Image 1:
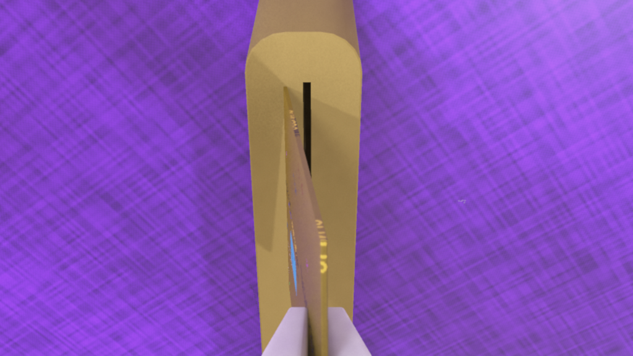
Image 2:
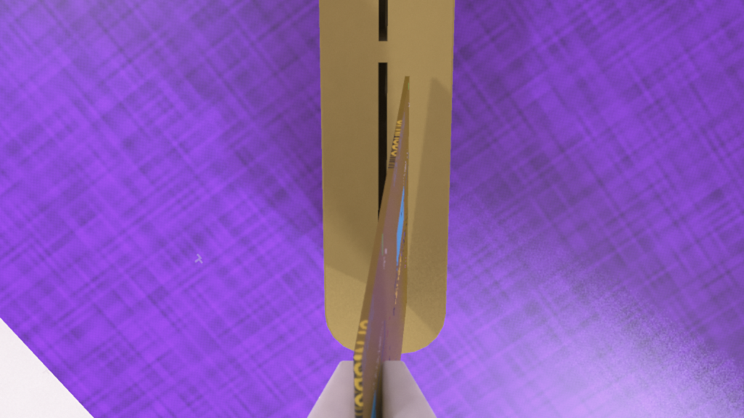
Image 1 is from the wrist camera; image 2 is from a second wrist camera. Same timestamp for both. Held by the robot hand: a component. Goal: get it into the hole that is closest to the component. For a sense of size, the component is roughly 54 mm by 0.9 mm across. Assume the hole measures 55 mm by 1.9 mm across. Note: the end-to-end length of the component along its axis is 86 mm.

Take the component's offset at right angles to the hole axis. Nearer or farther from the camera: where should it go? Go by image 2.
nearer

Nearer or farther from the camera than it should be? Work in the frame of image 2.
farther

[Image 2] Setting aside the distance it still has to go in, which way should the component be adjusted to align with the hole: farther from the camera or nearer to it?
Nearer

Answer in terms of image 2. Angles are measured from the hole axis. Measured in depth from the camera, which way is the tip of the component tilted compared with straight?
Toward the camera

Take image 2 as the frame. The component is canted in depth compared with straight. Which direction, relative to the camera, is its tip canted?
Toward the camera

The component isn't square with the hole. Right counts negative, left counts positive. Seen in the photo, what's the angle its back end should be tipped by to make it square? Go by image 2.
-7°

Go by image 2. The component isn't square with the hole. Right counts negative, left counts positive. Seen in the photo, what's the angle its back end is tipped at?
7°

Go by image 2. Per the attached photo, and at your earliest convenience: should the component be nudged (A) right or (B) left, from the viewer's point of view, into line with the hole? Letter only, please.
B

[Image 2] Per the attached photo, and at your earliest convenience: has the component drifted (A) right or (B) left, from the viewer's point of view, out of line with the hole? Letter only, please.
A

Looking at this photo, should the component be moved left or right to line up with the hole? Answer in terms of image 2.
It should be moved left.
